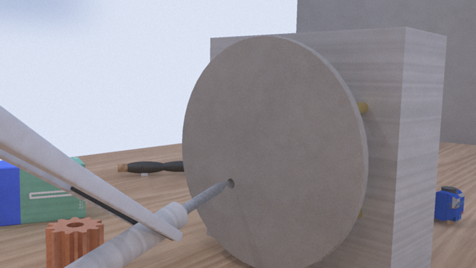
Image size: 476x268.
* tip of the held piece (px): [228, 181]
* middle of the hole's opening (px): [230, 183]
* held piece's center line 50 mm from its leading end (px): [149, 232]
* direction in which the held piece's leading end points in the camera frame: [0.61, -0.33, 0.72]
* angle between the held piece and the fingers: 49.5°
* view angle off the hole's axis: 45.2°
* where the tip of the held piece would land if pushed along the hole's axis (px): [231, 181]

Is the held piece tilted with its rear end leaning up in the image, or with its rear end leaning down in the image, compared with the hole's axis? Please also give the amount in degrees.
down, 15.8°

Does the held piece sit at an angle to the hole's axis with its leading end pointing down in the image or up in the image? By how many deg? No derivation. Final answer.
up, 15.8°

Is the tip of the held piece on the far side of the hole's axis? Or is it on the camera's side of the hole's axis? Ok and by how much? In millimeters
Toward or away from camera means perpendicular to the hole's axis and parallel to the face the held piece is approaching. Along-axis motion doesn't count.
camera's side, 1.0 mm
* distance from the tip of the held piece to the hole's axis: 1.5 mm
